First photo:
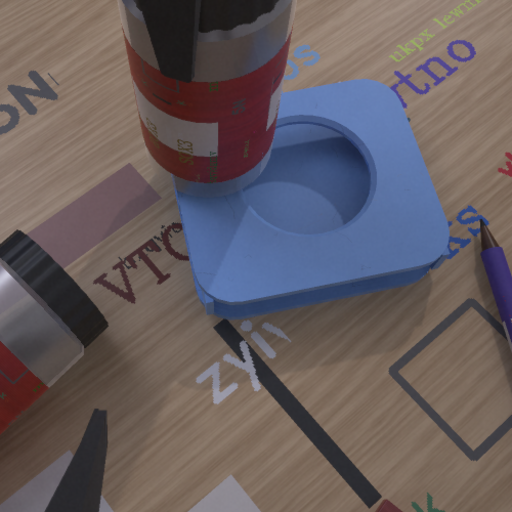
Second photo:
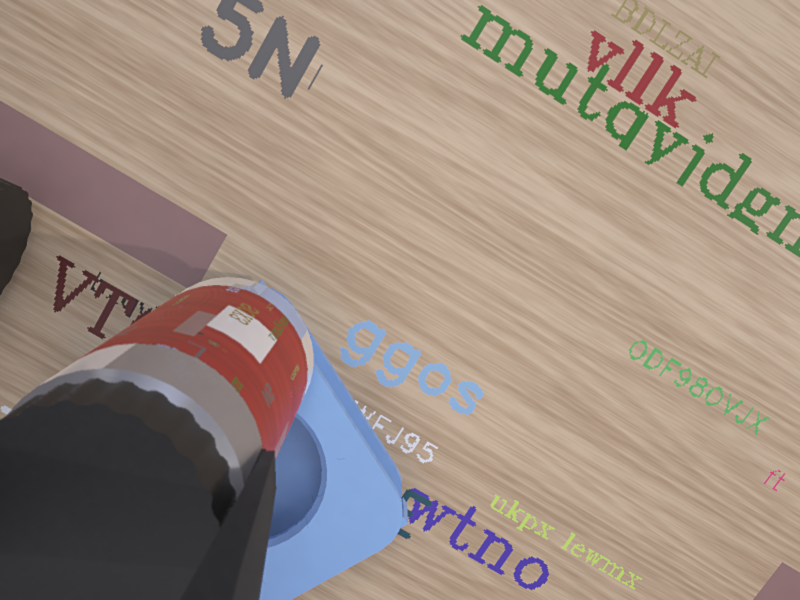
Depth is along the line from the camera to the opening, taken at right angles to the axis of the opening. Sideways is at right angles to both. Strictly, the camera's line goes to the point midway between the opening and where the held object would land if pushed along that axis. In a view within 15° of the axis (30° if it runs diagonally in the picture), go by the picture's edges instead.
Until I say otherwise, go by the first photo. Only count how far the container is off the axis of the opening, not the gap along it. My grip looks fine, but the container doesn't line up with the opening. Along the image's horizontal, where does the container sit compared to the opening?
To the left of it.

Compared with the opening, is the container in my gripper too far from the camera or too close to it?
It's too far from the camera.

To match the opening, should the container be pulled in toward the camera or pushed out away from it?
Pulled in

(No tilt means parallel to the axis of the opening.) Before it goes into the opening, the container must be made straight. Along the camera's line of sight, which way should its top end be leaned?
Away from the camera
